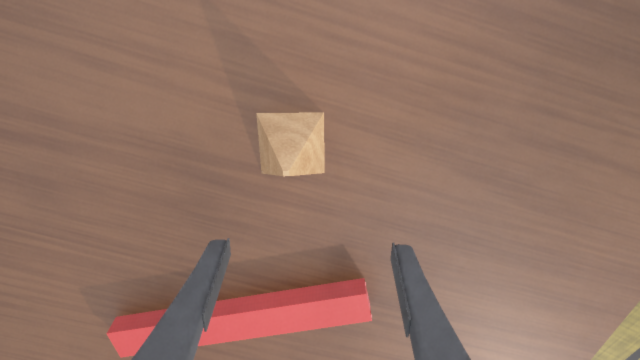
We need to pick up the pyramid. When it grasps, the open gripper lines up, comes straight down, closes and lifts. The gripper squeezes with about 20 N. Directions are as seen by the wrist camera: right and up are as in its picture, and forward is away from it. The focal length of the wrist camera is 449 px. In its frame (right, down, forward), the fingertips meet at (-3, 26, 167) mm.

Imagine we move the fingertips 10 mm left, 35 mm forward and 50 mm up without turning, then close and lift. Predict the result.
The fingers miss it, and close on air.
